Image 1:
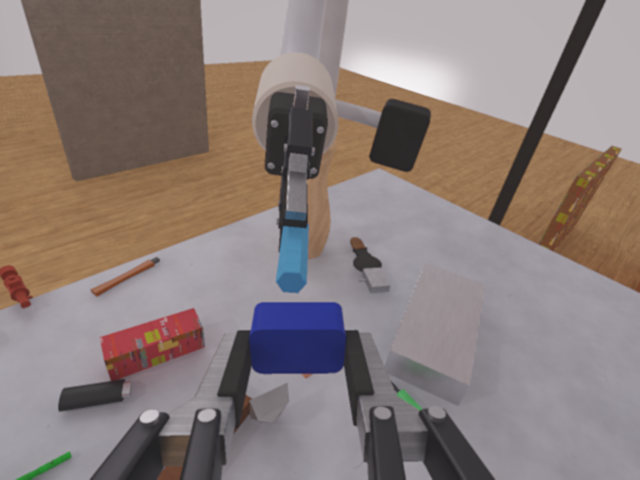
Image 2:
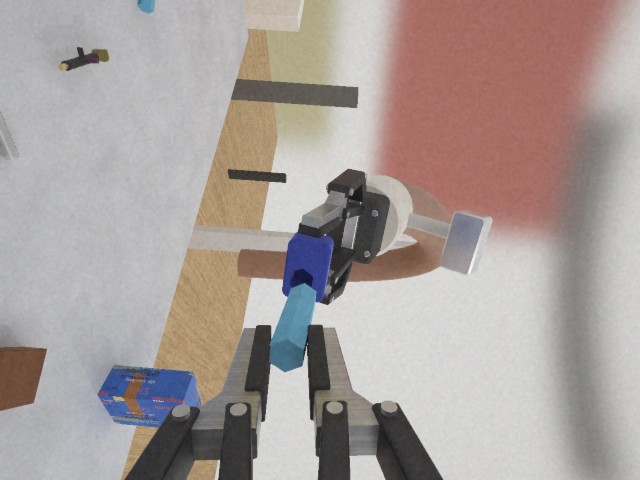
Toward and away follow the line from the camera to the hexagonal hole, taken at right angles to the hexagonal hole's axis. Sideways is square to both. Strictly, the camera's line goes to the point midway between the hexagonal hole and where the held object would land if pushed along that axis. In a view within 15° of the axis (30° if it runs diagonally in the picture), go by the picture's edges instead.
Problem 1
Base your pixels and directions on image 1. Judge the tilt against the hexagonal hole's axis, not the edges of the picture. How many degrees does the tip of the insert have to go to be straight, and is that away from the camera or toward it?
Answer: 3°, toward the camera

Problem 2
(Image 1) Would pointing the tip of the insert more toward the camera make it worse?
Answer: No

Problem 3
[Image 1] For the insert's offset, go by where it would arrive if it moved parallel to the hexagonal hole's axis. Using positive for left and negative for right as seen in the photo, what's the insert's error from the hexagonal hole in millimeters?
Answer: -1.7 mm

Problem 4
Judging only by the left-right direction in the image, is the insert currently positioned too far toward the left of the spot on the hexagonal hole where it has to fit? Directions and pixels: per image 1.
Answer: No

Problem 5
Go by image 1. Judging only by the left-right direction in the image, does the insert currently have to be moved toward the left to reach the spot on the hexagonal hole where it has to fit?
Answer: Yes

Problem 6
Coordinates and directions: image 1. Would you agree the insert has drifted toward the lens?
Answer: Yes

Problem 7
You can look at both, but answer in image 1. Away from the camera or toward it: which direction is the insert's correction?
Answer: Away from the camera.
